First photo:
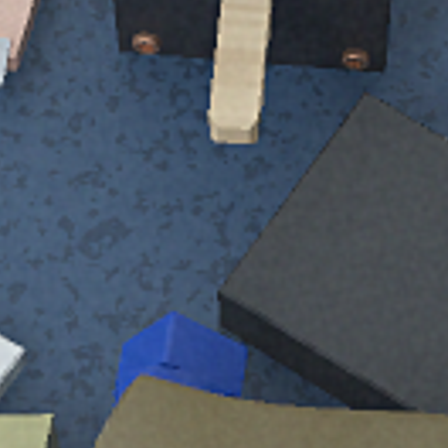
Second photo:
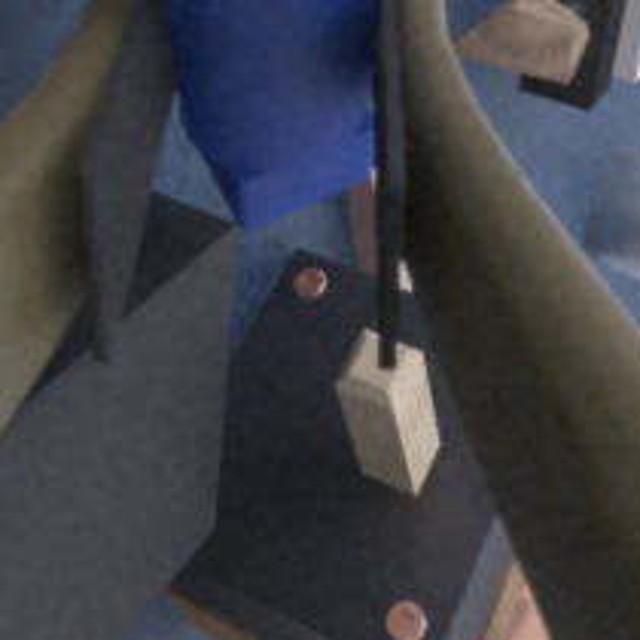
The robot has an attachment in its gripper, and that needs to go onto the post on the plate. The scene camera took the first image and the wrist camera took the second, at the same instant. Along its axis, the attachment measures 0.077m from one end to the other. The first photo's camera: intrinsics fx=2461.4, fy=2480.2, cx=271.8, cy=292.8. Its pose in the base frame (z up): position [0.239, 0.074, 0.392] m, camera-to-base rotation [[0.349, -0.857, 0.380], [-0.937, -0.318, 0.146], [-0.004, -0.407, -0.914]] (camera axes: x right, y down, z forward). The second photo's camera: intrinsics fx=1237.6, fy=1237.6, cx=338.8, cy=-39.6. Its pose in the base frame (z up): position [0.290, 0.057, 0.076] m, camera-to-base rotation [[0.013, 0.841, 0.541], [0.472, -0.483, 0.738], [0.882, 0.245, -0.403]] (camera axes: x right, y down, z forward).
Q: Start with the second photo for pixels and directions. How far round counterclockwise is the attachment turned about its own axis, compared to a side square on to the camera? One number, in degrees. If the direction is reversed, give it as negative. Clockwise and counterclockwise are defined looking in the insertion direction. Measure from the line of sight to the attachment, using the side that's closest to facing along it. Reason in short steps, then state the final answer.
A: Across its leading end, its midline runs from (212, 177) to (342, 122)
Square to the camera, that would run from (206, 153) to (350, 146)
So it's rolled about 24° counterclockwise
So: 24
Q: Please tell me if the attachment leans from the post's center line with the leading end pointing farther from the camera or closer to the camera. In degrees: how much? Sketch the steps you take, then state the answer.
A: Leading end at (278, 149)
20 mm back along its center line: (274, 34)
If it were straight, that would be at (242, 30)
The difference has a component of 10.7 px closer to the camera
At about 7.77 px/mm, that's 10.7 / 7.77 = 1.4 mm
Its tail end leans asin(1.4 / 20) = 4° that way, so its leading end points farther from the camera
So: farther, 4°
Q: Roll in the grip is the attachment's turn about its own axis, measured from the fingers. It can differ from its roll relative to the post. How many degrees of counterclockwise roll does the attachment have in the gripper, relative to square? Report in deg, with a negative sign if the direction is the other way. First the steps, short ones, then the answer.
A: Across its leading end, its midline runs from (212, 177) to (342, 122)
Square in the fingers, that would run from (206, 148) to (350, 151)
So it's rolled about 28° counterclockwise
So: 28
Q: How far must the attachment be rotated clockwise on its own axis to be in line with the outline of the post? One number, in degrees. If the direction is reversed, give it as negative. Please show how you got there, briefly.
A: Across its leading end, its midline runs from (212, 177) to (342, 122)
Matched to the post, that would run from (242, 205) to (312, 97)
So it's rolled about 36° clockwise
So: -36
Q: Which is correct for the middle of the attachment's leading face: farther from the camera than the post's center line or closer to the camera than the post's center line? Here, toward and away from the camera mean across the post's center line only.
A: farther
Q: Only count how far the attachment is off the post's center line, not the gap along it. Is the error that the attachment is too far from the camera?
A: Yes
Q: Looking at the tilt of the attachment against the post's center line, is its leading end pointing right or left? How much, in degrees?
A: left, 8°
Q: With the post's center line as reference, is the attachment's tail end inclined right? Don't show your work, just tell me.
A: yes
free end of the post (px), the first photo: (233, 135)
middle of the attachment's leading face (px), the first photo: (185, 345)
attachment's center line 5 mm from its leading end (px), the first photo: (181, 372)
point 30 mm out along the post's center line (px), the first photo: (215, 302)
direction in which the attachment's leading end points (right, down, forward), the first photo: [0.13, -0.83, 0.54]
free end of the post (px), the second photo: (377, 363)
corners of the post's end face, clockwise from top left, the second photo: (367, 337), (405, 352), (387, 390), (348, 374)
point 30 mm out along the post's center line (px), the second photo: (344, 234)
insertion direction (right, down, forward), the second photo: [0.14, 0.68, 0.72]
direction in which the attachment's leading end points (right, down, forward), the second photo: [-0.02, 0.67, 0.75]
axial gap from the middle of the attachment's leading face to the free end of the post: 33.7 mm
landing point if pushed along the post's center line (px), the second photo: (324, 301)
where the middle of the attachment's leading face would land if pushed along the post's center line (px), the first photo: (206, 160)
